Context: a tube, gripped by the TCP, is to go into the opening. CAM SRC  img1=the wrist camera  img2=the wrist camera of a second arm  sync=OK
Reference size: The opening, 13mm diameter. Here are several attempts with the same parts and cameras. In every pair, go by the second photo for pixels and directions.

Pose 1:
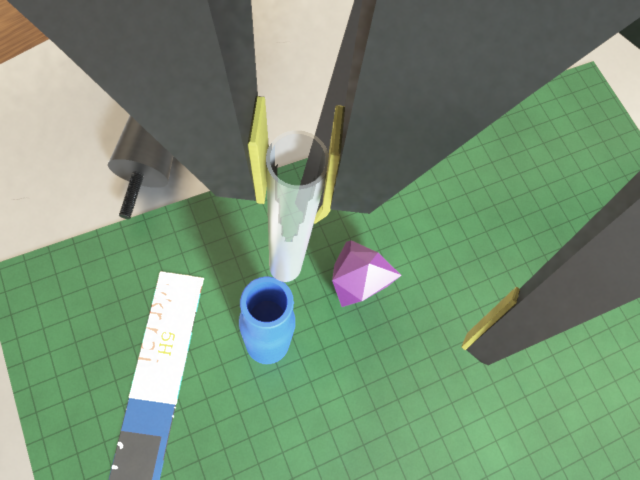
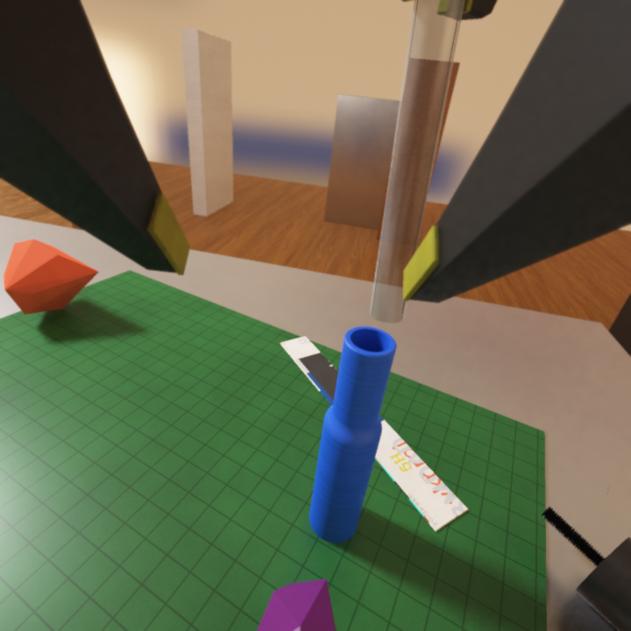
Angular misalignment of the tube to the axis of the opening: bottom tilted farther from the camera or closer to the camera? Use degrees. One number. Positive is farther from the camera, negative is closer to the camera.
-2
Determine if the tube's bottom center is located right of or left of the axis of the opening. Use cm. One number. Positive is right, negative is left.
0.31
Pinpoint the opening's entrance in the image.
x=370, y=339
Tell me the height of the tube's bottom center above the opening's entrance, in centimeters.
1.50 cm

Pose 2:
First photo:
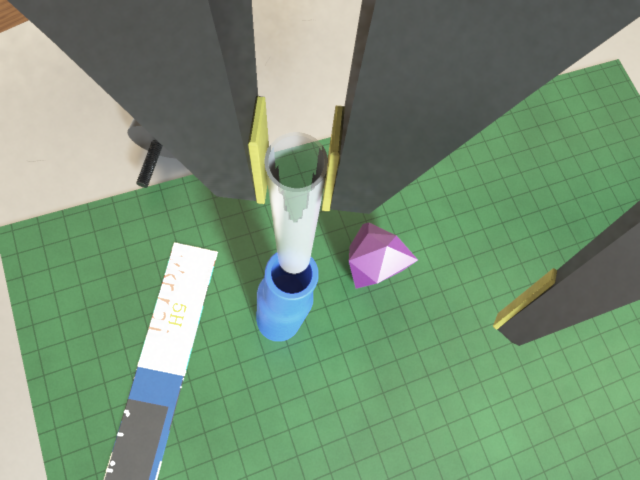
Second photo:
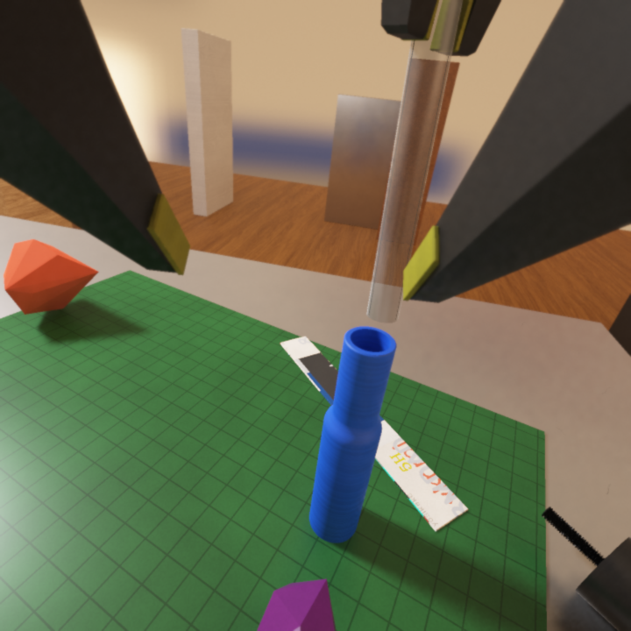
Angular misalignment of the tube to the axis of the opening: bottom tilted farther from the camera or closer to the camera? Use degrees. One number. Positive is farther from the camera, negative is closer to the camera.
-6
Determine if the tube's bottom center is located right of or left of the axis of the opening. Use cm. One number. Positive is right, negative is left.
0.20
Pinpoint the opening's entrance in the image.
x=370, y=339
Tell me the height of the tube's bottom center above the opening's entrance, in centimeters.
1.01 cm

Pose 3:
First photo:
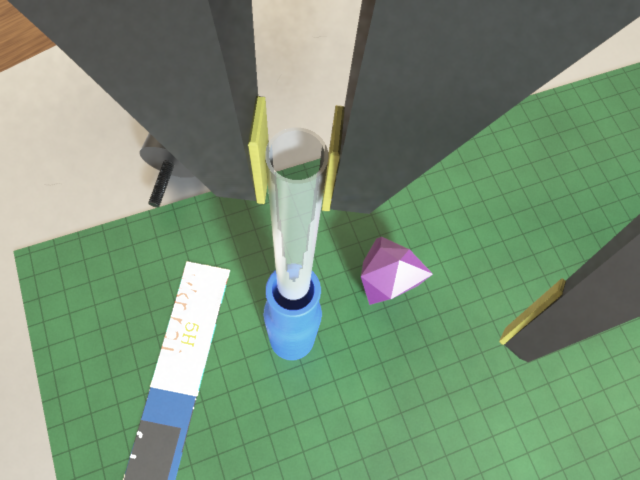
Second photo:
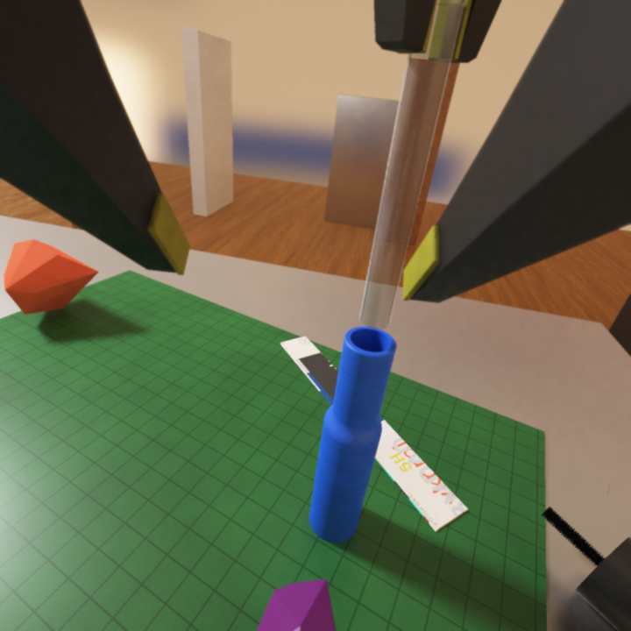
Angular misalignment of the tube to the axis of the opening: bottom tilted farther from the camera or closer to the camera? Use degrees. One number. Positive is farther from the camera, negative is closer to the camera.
0
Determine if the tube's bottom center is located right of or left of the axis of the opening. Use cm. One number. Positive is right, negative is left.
0.00
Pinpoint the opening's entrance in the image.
x=370, y=339
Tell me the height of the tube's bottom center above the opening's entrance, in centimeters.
0.72 cm

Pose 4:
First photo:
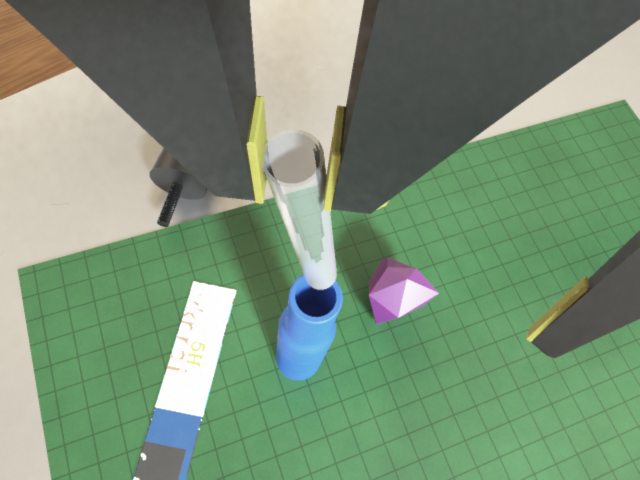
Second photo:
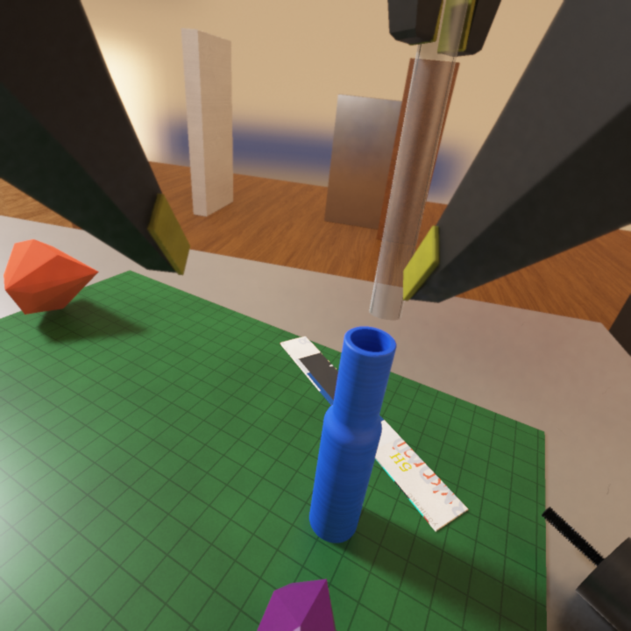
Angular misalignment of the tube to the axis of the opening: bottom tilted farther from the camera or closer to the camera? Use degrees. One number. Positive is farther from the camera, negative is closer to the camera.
-11
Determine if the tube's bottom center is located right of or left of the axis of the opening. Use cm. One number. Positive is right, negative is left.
0.27
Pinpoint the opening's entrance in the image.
x=370, y=339
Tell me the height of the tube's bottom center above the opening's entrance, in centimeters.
1.14 cm

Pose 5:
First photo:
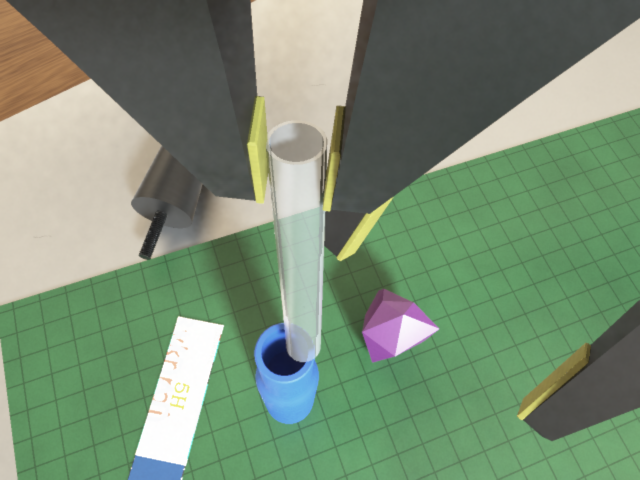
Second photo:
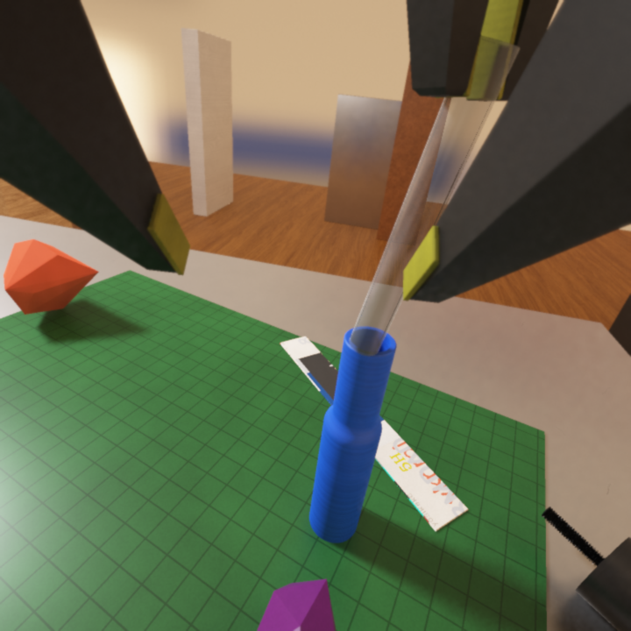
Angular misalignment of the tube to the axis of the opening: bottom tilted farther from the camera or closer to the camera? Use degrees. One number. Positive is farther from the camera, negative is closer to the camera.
5
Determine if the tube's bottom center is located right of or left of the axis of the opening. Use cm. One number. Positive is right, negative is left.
-0.17
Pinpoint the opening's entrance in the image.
x=370, y=339
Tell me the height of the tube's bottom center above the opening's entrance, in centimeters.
0.10 cm

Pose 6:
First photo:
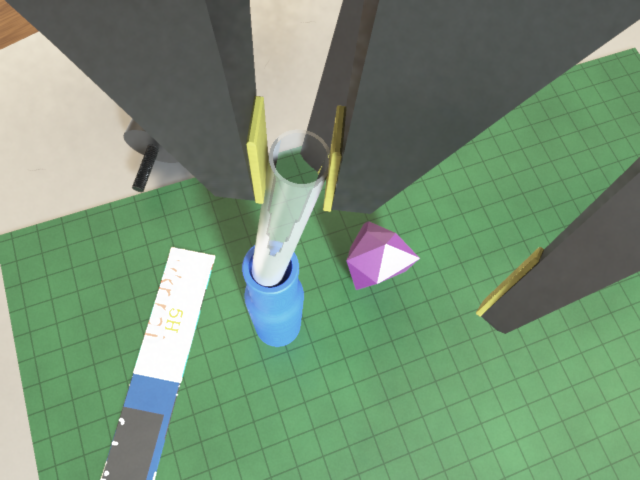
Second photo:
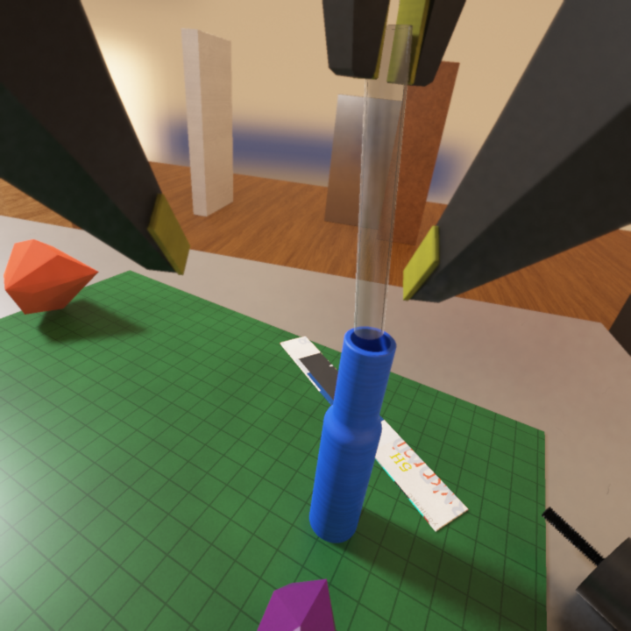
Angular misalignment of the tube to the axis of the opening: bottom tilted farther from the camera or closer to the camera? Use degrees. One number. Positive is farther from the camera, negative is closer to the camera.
3
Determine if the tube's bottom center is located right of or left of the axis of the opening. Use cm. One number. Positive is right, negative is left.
-0.11
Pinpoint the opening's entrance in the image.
x=370, y=339
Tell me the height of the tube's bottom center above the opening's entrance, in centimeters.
0.23 cm
